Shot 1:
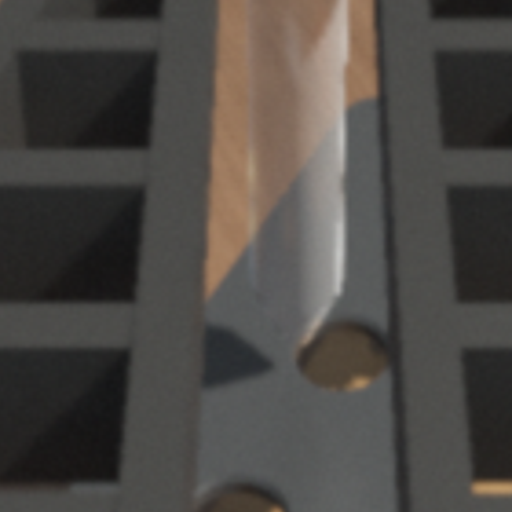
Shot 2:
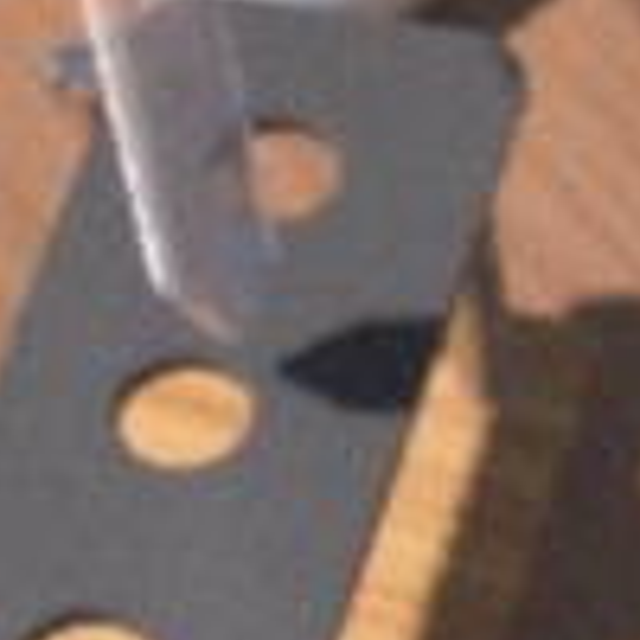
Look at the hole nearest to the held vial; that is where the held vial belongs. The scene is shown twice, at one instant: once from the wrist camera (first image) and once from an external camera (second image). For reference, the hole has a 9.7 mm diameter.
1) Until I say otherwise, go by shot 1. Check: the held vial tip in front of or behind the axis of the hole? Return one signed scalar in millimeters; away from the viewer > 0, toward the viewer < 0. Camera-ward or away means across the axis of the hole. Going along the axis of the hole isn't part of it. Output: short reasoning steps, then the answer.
Shot 1: tip at [296, 338], hole at [340, 351]
Shot 2: tip at [231, 328], hole at [183, 406]
Let g be the gap along the axis, d the offset away from shot 1's camera, and s the offset to the right in shot 1
s ≈ -4.5 mm
In shot 1 it looks 1.4 mm out along the axis: 0.68 g + 0.73 d + 0.01 s = 1.4
In shot 2 it looks 4.9 mm out along the axis: 0.62 g - 0.78 d - 0.06 s = 4.9
Solving: g = 4.6 mm, d = -2.3 mm
Final answer: -2.3
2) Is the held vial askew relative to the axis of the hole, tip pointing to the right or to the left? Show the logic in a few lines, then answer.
Tip at [296, 338]
30 mm back along its center line: [296, 114]
If it were straight, that would be at [281, 114]
The difference has a component of 15.1 px to the right
At about 10.65 px/mm, that's 15.1 / 10.65 = 1.4 mm
Its rear end leans asin(1.4 / 30) = 3° that way, so its tip points to the left
Final answer: Left
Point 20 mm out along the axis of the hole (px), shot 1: [333, 209]
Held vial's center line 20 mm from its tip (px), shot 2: [189, 151]
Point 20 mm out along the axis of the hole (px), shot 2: [153, 230]
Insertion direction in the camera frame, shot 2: [0.08, 0.59, 0.81]
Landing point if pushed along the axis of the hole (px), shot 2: [237, 368]
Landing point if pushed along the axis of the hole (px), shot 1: [298, 370]
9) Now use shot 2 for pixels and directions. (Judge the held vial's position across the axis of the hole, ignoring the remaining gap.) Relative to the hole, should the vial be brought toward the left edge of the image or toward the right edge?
It should be brought toward the left edge.
